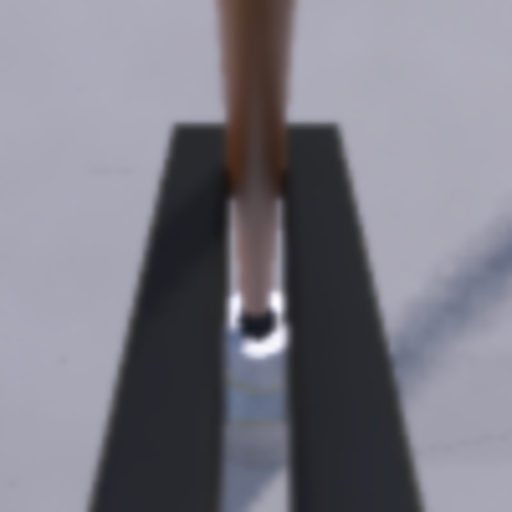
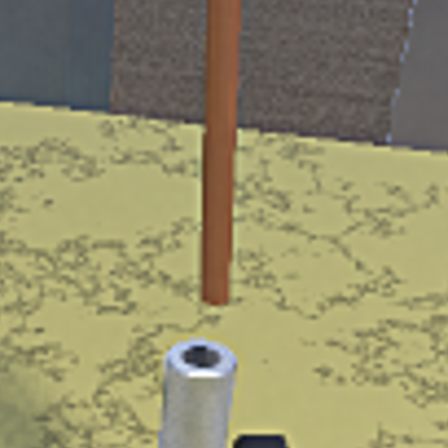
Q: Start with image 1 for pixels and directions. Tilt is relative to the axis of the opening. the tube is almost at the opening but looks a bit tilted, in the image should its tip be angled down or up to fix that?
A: its tip should be angled down.
